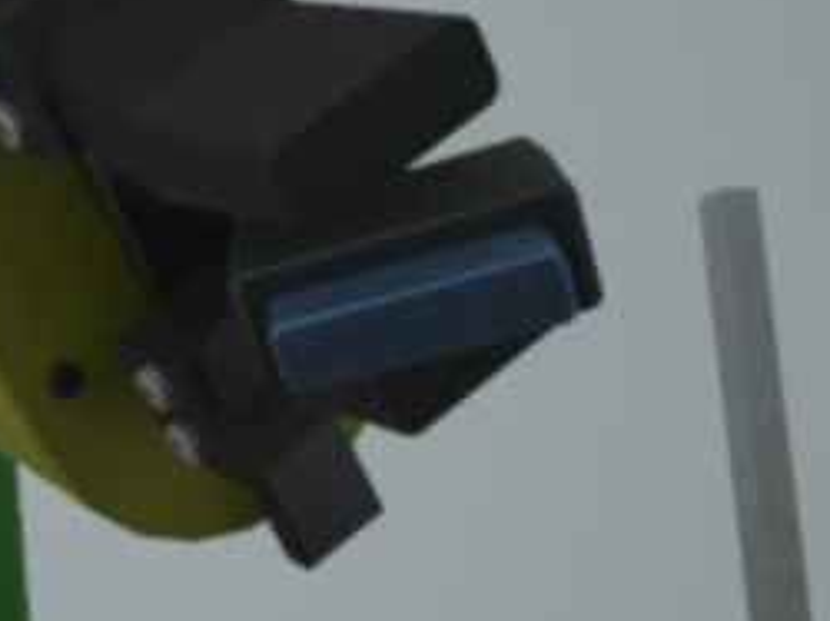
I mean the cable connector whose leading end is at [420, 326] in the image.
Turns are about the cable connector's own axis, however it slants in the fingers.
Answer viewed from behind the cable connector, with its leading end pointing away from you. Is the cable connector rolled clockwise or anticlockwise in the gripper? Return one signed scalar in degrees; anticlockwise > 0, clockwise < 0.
+7
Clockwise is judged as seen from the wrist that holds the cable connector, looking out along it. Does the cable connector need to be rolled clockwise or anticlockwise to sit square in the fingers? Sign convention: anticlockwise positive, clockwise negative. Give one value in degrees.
-7
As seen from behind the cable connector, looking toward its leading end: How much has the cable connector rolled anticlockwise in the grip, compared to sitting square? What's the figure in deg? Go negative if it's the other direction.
+7
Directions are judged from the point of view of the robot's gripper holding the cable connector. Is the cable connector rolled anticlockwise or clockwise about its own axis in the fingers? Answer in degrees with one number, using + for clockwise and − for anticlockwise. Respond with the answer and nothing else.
-7
